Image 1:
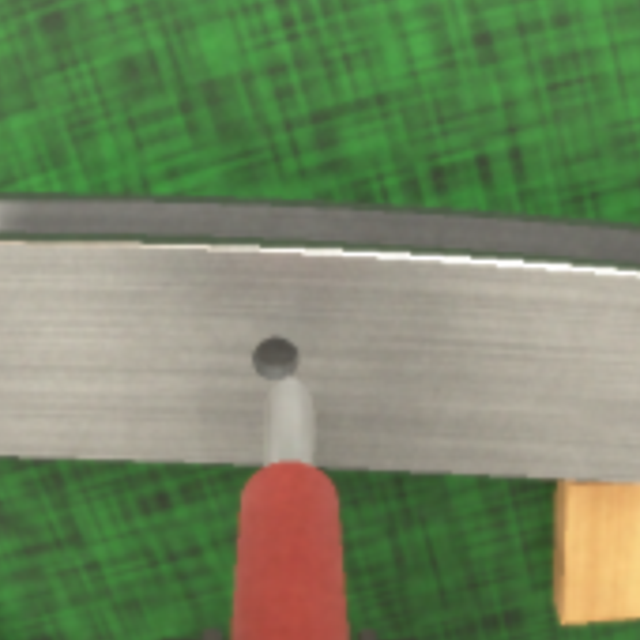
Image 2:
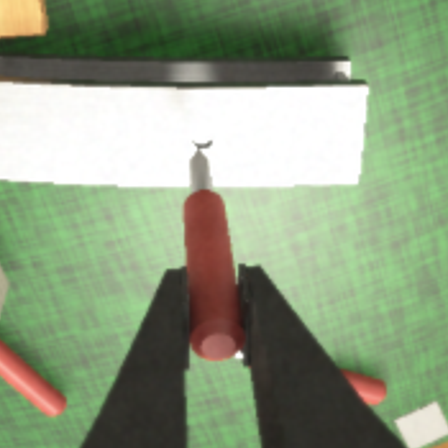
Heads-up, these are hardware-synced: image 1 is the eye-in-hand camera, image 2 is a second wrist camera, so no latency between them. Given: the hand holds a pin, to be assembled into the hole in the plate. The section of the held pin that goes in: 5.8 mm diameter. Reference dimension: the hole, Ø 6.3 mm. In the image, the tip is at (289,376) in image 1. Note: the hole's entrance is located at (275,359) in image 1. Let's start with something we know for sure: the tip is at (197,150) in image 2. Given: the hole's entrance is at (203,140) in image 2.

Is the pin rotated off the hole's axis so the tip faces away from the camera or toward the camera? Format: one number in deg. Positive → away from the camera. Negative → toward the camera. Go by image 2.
0
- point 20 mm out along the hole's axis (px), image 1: (274,419)
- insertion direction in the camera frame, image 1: [0.00, -0.50, 0.87]
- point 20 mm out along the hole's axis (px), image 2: (206,169)
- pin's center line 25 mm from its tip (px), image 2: (201,189)
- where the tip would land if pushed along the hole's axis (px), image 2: (196,140)
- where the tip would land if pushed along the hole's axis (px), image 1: (289,358)
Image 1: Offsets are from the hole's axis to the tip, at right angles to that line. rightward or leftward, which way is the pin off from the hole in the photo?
rightward
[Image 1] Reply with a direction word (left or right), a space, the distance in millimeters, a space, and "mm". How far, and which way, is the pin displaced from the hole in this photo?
right 2 mm
